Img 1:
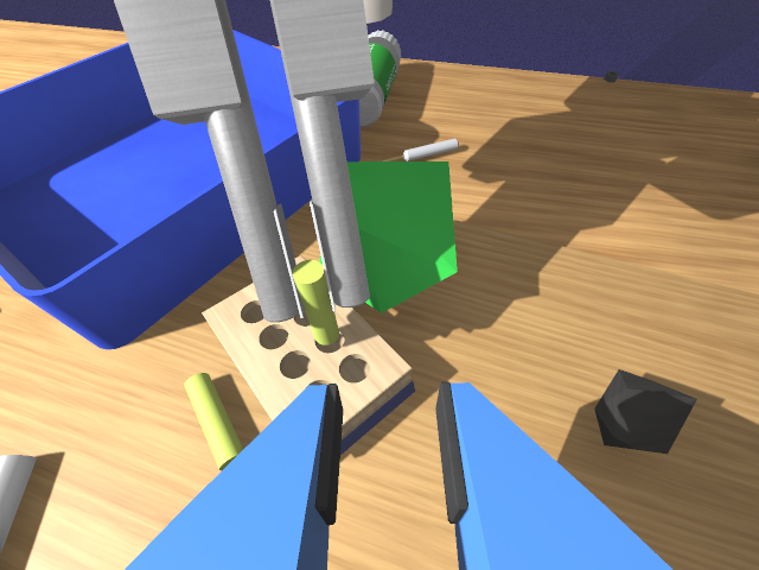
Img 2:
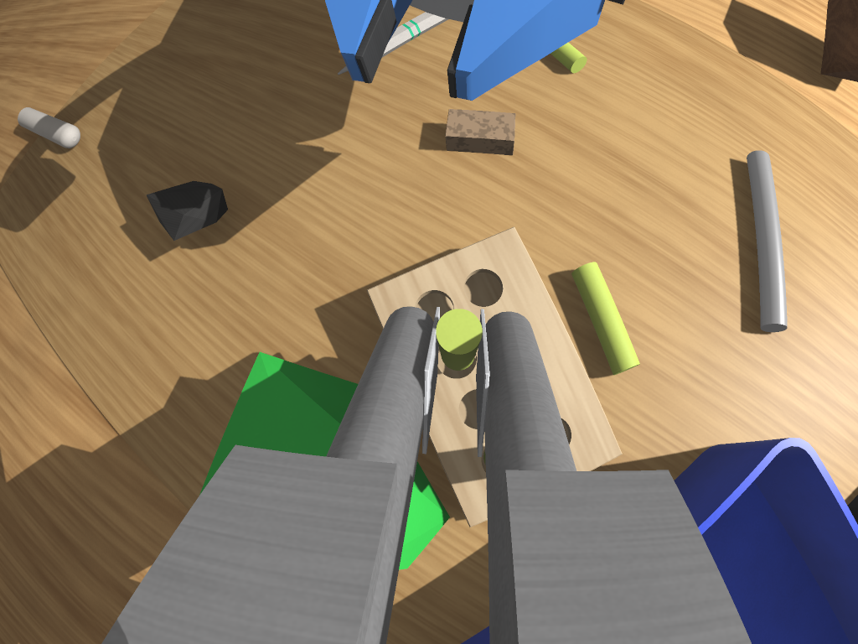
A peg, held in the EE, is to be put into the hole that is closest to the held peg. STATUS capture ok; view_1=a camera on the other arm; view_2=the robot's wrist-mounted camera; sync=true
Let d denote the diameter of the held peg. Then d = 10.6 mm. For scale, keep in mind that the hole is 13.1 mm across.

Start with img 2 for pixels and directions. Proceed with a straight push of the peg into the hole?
Yes. It's lined up and straight, so slide it straight in.
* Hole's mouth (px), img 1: [329, 339]
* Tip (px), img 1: [326, 334]
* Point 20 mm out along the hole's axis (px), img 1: [322, 314]
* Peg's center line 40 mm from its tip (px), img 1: [308, 272]
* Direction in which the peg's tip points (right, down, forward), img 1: [0.04, 0.60, 0.80]
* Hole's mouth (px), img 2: [456, 358]
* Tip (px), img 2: [457, 353]
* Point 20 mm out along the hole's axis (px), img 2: [456, 350]
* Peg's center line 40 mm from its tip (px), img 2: [459, 331]
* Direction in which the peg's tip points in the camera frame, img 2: [0.06, 0.20, 0.98]
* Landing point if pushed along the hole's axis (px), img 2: [457, 356]
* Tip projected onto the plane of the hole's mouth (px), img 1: [329, 341]
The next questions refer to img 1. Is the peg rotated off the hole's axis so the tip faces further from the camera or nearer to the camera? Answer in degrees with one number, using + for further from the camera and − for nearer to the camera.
0.0
